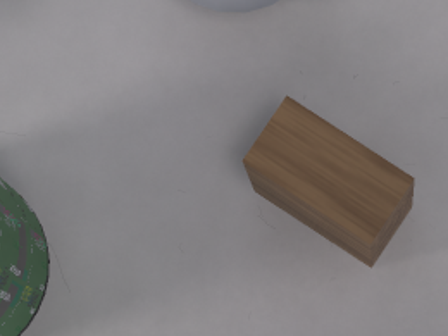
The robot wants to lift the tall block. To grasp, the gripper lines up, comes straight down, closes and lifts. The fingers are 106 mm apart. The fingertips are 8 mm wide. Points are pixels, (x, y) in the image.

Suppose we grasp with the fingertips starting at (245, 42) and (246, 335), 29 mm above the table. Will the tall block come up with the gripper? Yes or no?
No
